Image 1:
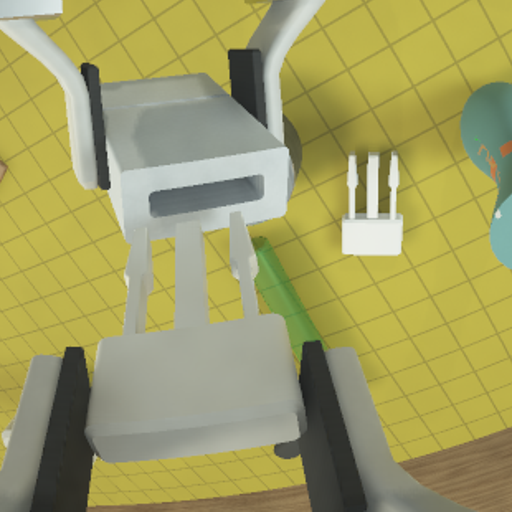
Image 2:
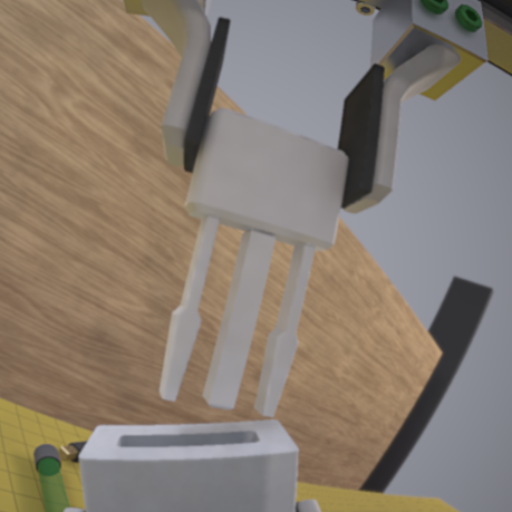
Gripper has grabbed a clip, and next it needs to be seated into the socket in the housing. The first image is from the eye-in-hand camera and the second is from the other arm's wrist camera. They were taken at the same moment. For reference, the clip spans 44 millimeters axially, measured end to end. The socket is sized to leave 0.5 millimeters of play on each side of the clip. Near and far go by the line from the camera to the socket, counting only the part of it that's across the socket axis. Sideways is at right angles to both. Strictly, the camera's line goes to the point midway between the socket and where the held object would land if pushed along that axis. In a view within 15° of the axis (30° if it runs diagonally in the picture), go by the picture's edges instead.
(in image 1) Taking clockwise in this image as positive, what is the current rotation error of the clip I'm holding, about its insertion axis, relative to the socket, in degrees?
-9.7°
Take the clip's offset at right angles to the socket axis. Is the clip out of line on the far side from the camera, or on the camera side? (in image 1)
On the far side from the camera, 1.2 mm.
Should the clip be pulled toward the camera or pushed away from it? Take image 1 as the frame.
pulled
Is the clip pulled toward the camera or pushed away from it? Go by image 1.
pushed
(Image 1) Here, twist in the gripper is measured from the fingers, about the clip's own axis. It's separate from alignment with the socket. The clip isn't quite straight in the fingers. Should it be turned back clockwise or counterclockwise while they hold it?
It should be turned back clockwise, 9.7 degrees.
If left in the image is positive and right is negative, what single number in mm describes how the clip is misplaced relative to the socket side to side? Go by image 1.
+5.7 mm
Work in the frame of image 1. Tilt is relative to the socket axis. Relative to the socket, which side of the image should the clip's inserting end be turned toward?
Left
